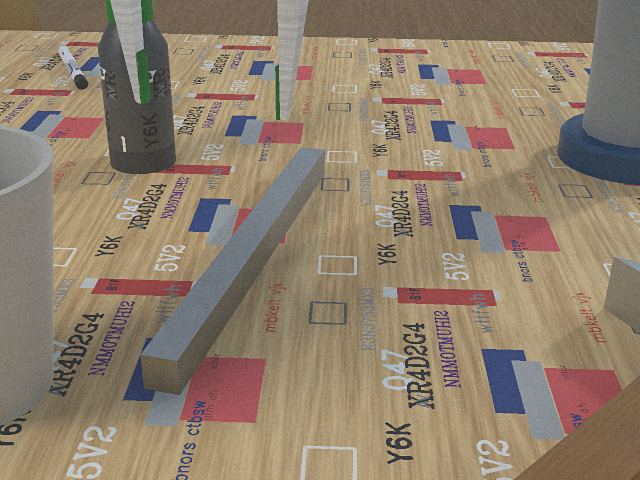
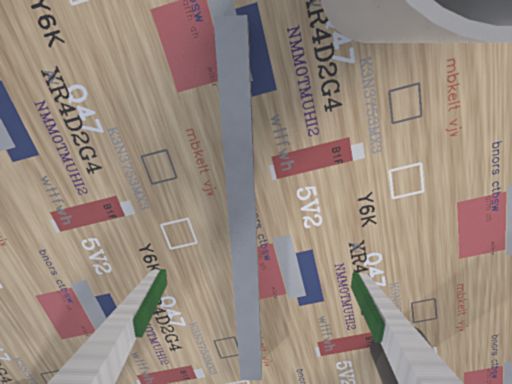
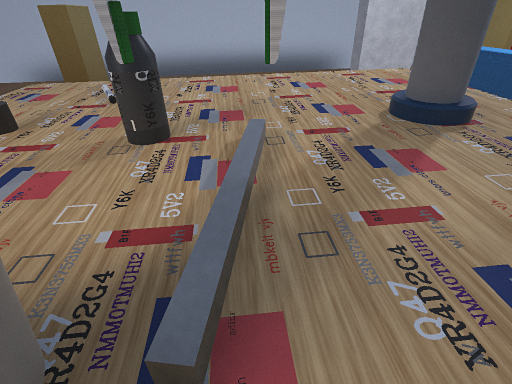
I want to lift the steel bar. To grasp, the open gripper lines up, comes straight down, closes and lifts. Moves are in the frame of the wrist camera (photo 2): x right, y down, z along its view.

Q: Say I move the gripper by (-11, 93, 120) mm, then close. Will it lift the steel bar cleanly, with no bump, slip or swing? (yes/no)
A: no

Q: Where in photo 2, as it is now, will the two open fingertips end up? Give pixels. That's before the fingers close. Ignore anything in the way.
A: (199, 353) and (285, 355)

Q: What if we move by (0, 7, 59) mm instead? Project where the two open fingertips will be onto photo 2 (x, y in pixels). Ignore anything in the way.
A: (199, 259) and (317, 261)

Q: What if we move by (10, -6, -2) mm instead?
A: (193, 260) and (380, 263)

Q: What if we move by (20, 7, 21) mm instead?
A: (229, 278) and (382, 281)

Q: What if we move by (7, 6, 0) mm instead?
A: (187, 292) and (371, 296)

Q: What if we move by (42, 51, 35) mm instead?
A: (276, 361) and (415, 364)

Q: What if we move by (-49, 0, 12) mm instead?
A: (55, 267) and (219, 270)

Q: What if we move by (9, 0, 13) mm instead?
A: (198, 267) and (361, 269)

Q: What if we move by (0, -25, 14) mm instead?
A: (177, 205) and (339, 207)
